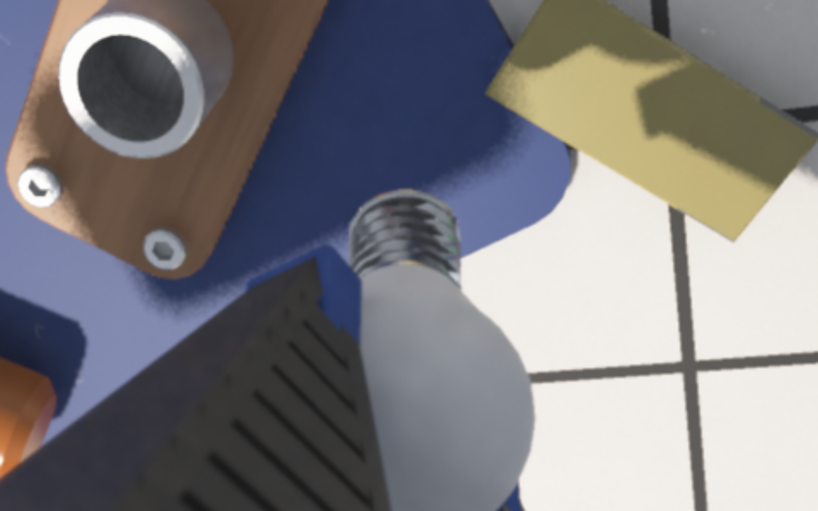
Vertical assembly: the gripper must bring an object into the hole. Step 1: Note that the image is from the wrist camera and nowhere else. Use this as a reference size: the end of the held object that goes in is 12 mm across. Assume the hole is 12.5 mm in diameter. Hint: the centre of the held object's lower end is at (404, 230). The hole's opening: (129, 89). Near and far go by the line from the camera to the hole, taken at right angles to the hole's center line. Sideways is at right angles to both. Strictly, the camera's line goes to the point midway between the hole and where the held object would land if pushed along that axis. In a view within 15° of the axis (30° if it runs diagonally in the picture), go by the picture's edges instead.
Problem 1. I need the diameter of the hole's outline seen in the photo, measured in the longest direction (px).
117 px
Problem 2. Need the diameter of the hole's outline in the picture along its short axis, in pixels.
98 px
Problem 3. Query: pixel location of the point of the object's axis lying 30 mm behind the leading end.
(404, 444)
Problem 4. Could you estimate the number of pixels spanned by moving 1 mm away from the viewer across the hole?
8.0
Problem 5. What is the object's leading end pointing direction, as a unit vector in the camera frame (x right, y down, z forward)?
[0.02, -0.75, 0.66]
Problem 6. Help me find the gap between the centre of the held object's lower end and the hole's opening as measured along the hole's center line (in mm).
8.8 mm
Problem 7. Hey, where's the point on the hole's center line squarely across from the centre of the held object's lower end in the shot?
(102, 118)
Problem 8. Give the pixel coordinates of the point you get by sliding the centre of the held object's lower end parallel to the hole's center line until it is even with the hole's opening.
(417, 196)
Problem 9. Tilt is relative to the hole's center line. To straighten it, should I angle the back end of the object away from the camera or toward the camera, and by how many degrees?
Toward the camera, 7.9 degrees
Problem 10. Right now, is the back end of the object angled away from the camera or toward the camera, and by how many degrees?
Away from the camera, 7.9 degrees
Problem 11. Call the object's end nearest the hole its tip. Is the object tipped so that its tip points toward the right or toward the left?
Its tip points toward the left.
